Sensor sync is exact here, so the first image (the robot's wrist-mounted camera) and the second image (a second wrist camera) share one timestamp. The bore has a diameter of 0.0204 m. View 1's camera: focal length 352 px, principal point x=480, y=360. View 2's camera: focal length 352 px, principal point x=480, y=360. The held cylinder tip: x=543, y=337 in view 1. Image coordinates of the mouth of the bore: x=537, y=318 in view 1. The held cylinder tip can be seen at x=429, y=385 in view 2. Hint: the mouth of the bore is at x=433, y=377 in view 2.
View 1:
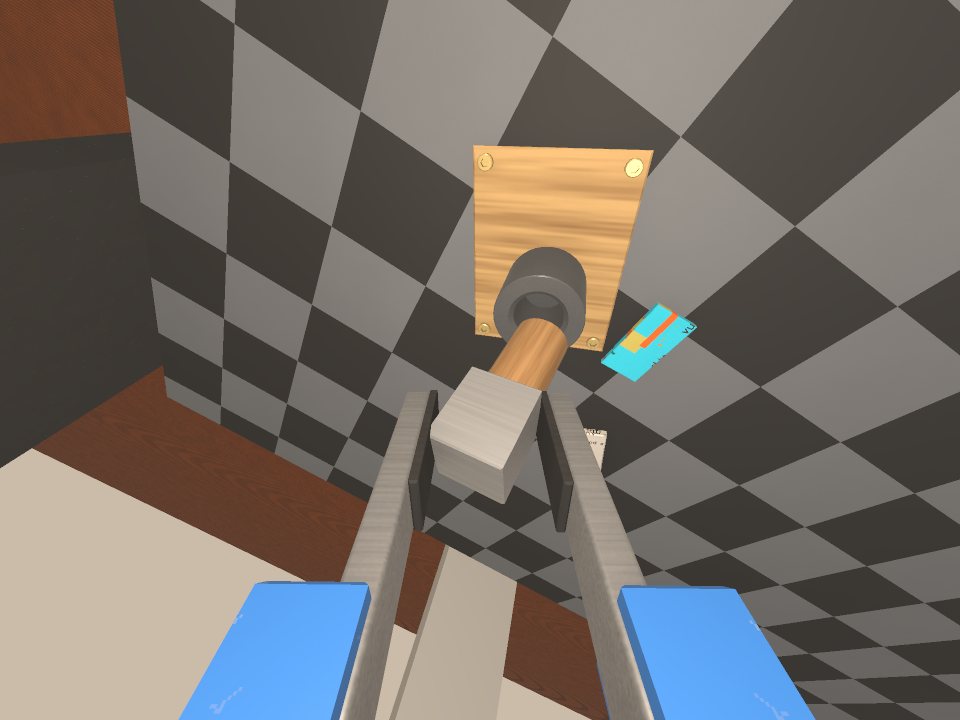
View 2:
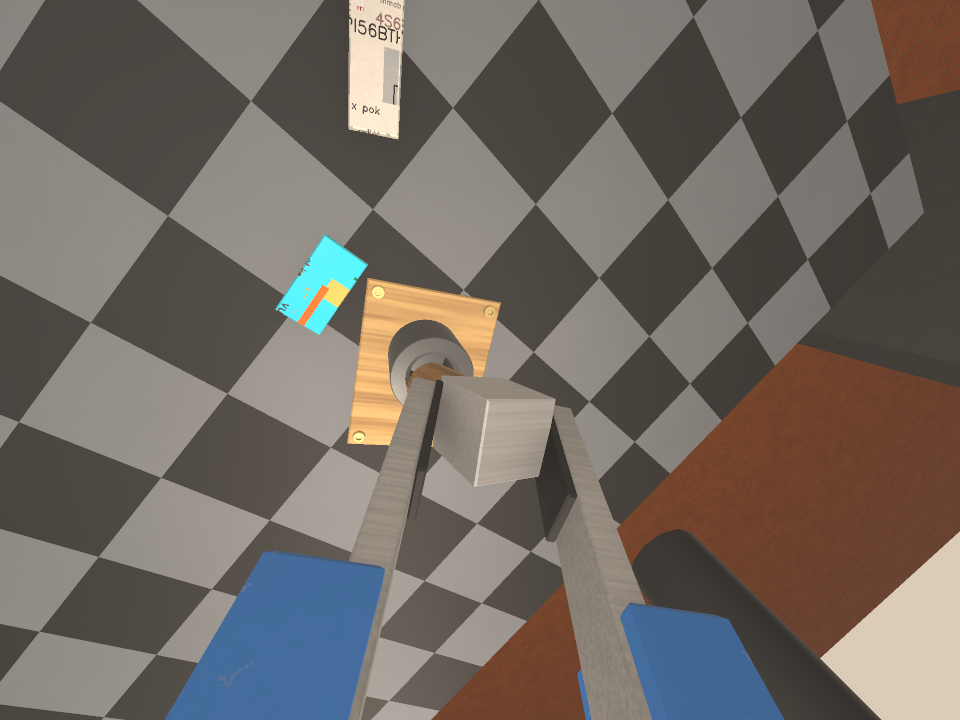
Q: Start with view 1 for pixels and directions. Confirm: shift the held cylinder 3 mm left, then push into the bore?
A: Not yet. Swing the held cylinder's rear end 13° right and 12° to the near side, pivoting on its leading end. Then make that move, and push it straight in.
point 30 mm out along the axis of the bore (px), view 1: x=527, y=363
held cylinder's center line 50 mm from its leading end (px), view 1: x=481, y=444
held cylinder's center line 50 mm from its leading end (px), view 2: x=498, y=429
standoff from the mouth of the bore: 11 mm
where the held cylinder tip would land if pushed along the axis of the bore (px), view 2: x=425, y=375
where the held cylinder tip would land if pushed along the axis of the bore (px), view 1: x=546, y=321
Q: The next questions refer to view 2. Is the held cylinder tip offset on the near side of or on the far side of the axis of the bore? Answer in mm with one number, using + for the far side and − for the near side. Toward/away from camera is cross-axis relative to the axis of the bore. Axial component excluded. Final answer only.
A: -2
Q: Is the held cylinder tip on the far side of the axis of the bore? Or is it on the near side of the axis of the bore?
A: near side
